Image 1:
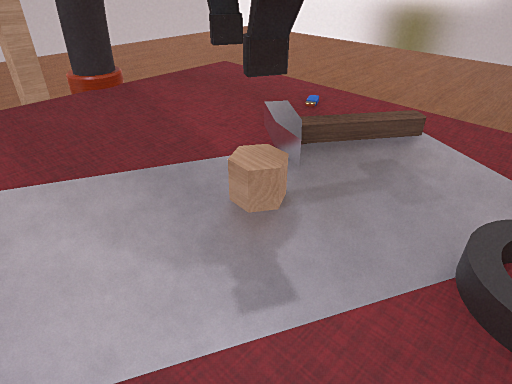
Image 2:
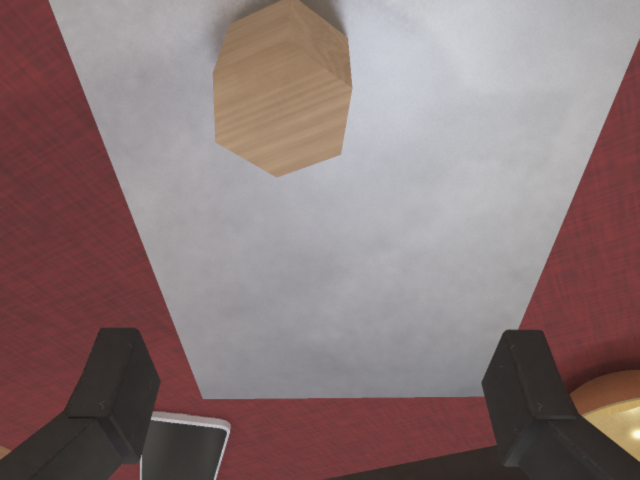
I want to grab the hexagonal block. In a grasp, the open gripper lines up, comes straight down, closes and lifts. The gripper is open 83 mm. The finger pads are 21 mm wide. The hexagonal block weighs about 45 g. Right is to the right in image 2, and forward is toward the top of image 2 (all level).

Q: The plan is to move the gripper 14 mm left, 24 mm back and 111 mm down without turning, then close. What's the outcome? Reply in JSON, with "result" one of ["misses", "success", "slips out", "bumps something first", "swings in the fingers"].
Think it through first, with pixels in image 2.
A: Open fingertips: [194, 168] and [384, 169]
Their height above the table: 15 mm
Way in: clear.
Between the pads: nothing. They close 4 mm to the side of it.
Answer: {"result": "misses"}

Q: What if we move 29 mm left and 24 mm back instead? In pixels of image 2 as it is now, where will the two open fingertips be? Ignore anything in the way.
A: [67, 403] and [365, 405]

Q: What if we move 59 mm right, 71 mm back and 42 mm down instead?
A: [363, 364] and [568, 365]
